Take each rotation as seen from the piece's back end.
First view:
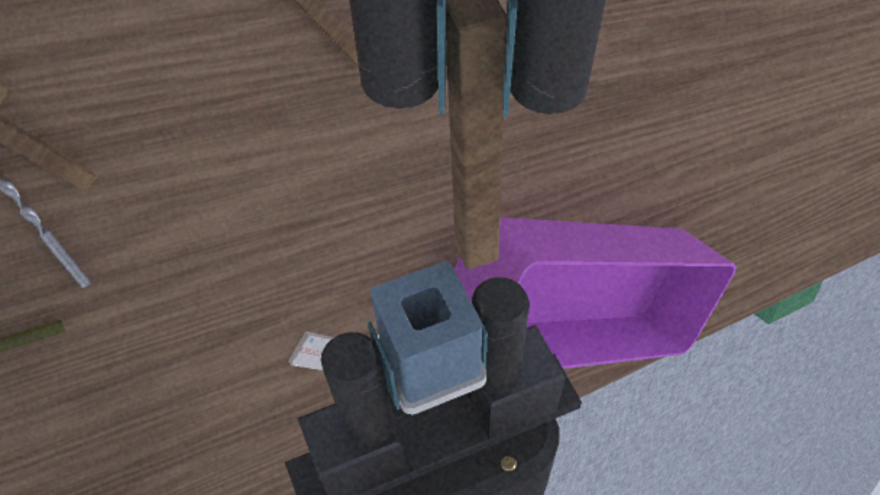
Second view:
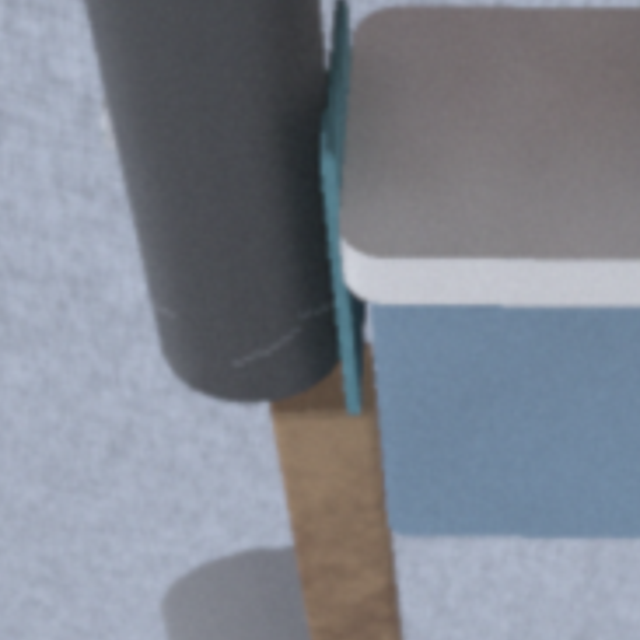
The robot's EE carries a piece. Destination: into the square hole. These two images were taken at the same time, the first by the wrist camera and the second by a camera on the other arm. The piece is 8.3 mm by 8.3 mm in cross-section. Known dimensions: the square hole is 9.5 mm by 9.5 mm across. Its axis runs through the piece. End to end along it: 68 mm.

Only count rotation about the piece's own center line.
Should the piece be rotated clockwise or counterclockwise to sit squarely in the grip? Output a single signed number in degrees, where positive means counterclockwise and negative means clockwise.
-22

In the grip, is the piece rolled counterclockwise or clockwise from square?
Counterclockwise
